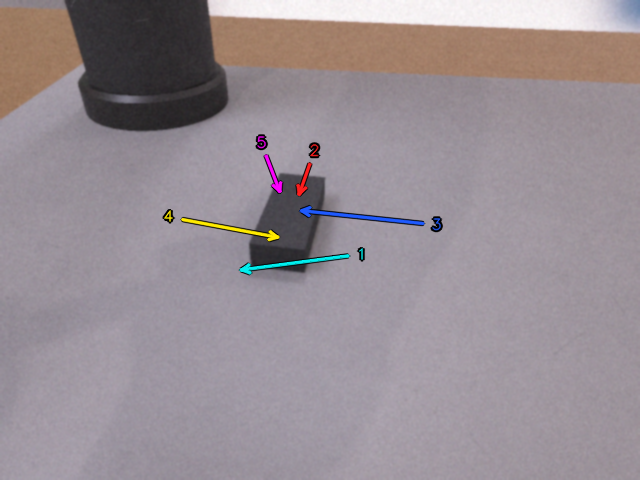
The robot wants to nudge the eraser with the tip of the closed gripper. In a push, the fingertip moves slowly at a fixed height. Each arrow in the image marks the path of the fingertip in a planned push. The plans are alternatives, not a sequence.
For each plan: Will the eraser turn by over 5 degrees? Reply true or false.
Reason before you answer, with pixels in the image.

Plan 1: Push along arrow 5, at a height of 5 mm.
Center of mass: [291, 218]
Path: [266, 156] to [279, 191]
The line of the push goes through the center of mass.
That leaves almost no lever to turn it.
Answer: false

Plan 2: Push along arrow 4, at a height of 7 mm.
Center of mass: [291, 218]
Path: [182, 219] to [277, 237]
Looking along the push, its line passes 16 mm right of the center of mass.
Pushing on the right turns it counterclockwise.
Answer: true
